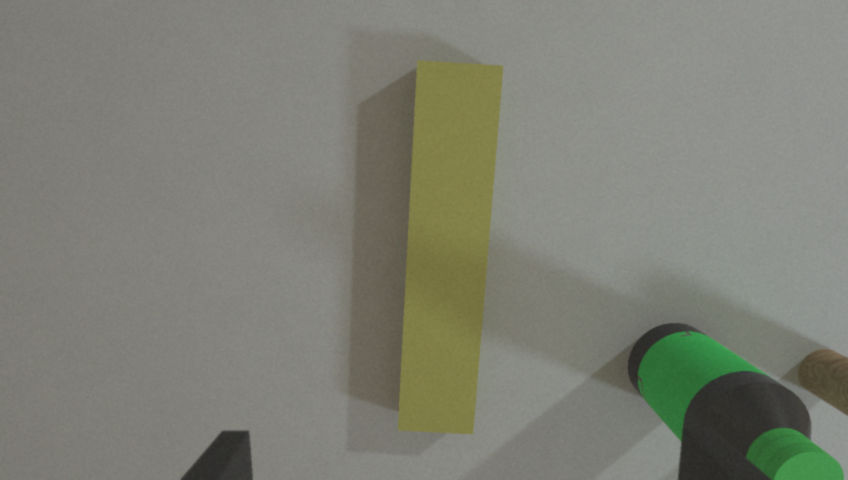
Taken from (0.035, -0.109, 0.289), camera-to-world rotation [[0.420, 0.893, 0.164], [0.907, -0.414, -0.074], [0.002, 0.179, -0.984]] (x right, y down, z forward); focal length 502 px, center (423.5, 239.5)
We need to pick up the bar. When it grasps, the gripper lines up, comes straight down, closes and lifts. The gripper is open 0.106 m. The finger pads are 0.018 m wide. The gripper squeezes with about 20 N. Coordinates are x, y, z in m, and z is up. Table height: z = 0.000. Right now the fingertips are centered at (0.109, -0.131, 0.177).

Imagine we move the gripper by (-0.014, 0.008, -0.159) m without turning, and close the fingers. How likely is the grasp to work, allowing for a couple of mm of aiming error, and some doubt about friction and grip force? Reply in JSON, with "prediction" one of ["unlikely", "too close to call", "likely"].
{"prediction": "likely"}

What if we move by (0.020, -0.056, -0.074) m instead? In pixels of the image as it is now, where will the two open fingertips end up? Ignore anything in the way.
(214, 444) and (474, 442)
